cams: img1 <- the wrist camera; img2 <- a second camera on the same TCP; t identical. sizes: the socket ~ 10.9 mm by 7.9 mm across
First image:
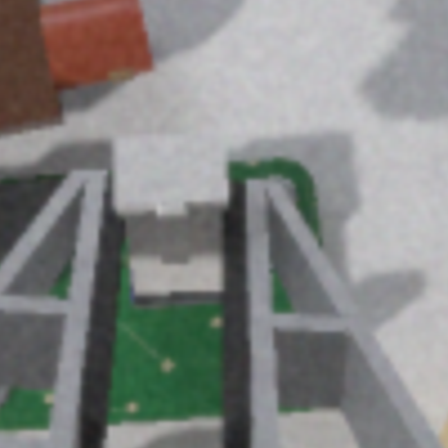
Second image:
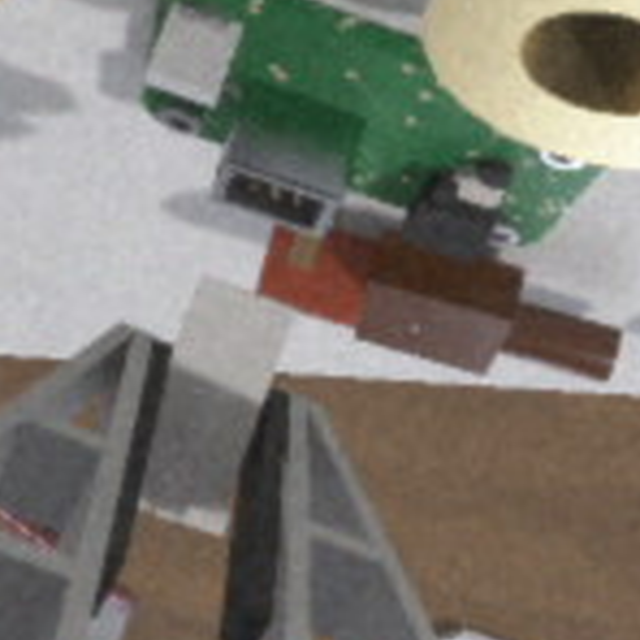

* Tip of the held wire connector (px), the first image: [177, 262]
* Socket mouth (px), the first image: [183, 259]
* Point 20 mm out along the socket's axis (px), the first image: [179, 250]
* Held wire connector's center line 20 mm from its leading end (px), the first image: [171, 187]
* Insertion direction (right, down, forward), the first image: [0.08, 0.30, 0.95]
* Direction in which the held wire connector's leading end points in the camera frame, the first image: [0.08, 0.62, 0.78]
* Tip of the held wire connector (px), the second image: [248, 291]
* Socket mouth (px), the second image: [273, 200]
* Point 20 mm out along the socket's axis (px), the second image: [218, 363]
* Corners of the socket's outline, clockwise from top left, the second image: [231, 169], [326, 202], [312, 231], [221, 199]
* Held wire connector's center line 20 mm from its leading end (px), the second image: [182, 469]
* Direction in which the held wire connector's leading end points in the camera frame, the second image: [0.34, -0.94, 0.09]
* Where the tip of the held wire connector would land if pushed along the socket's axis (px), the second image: [279, 199]
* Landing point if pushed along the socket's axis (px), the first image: [179, 267]

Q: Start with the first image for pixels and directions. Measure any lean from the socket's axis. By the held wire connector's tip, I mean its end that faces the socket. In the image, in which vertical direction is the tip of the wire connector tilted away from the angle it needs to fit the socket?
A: Down

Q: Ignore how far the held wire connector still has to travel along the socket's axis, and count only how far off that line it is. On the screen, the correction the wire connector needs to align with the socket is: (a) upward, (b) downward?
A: (a) upward

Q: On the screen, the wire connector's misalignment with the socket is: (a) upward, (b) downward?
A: (b) downward

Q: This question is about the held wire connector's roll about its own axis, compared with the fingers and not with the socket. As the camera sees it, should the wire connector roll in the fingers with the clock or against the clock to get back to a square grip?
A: with the clock

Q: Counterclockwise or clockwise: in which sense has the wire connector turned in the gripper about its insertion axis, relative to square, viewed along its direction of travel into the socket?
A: Counterclockwise
